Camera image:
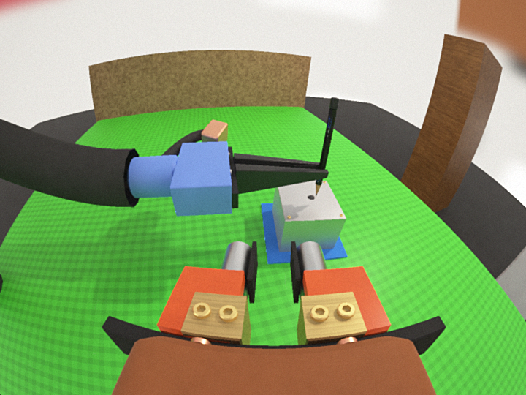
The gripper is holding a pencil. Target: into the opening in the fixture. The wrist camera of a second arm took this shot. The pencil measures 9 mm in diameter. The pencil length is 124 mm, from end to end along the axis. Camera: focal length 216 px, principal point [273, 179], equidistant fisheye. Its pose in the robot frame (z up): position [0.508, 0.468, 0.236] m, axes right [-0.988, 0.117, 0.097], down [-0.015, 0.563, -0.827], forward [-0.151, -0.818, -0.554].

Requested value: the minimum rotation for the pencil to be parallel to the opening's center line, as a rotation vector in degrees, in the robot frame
[-2, -1, 0]
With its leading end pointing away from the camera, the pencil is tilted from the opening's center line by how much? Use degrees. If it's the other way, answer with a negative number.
-1.4
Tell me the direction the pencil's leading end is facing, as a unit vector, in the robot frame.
[-0.01, 0.03, -1.00]
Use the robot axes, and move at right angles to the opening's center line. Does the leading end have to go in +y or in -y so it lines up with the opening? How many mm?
-y, 12.1 mm
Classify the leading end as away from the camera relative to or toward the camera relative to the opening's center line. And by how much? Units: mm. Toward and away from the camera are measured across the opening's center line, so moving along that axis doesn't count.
Hard to tell from this view: somewhere between 18.0 mm toward and 8.0 mm toward. A closer look or another angle would help.
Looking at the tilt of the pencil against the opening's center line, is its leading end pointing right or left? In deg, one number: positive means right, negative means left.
+1.6
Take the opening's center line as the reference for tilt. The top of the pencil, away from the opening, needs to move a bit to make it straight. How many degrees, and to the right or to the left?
1.6° to the right
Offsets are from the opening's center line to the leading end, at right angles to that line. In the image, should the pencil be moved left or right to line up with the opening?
Left
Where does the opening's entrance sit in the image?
[311, 197]
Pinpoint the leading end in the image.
[315, 196]
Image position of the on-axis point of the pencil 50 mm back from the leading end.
[323, 161]
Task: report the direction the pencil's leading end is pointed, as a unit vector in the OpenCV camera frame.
[-0.08, 0.85, 0.53]
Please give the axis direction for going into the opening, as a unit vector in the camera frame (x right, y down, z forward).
[-0.10, 0.83, 0.55]
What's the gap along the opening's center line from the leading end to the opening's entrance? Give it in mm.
11.2 mm
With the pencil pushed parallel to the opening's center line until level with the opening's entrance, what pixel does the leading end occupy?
[313, 202]
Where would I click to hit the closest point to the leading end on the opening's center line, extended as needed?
[312, 190]
